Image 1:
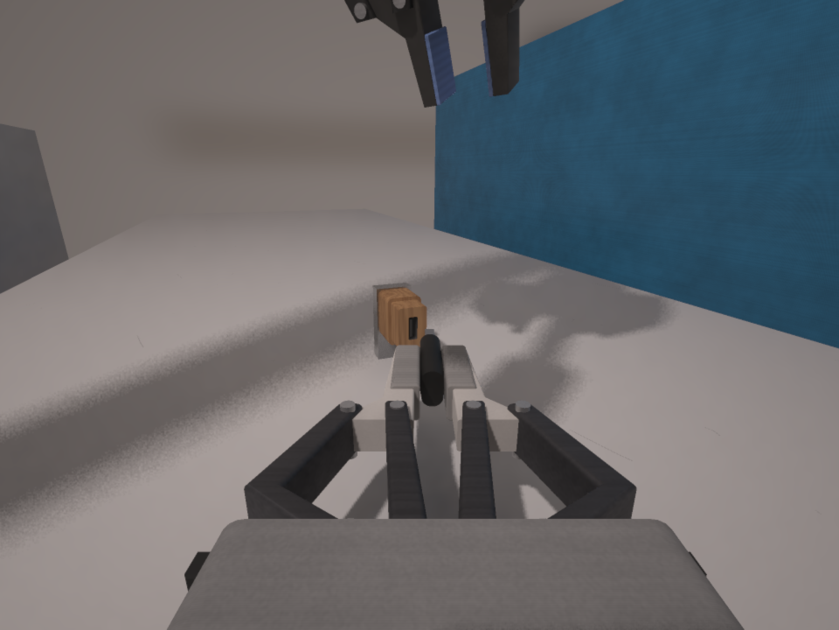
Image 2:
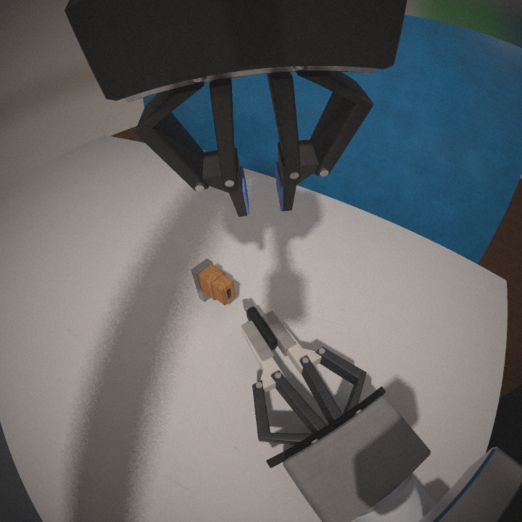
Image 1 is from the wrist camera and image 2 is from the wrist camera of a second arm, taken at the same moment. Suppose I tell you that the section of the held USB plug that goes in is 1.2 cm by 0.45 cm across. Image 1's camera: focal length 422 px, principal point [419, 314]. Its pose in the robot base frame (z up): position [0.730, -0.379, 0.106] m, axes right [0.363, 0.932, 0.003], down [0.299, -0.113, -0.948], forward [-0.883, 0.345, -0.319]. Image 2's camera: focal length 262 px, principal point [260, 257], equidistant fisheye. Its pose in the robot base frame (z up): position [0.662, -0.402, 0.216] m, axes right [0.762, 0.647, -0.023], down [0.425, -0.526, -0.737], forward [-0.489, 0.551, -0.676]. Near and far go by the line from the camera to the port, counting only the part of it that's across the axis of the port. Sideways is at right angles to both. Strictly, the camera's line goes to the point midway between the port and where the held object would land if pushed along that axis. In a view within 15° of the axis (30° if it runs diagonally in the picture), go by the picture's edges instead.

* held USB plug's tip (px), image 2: [244, 303]
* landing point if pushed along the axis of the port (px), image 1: [415, 327]
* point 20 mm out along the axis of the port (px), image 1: [427, 341]

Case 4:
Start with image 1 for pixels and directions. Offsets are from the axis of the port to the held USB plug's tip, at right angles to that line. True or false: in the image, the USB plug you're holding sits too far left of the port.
False

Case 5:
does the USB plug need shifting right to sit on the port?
no
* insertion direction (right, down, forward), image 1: [-0.36, -0.30, 0.88]
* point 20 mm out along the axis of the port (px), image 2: [244, 304]
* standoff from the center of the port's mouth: 18.9 mm
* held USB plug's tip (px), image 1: [429, 340]
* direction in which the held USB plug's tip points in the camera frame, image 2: [-0.47, -0.57, 0.67]
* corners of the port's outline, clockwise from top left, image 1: [408, 317], [417, 316], [417, 338], [408, 340]
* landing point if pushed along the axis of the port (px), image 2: [230, 292]

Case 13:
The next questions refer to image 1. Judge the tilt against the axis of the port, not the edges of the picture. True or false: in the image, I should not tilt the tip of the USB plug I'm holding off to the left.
False
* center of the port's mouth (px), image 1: [413, 328]
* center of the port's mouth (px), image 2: [229, 293]

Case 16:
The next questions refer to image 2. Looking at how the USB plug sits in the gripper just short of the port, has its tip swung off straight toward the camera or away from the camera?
Its tip has swung 11° away from the camera.

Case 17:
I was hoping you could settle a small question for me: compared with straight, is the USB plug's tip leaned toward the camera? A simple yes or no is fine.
No
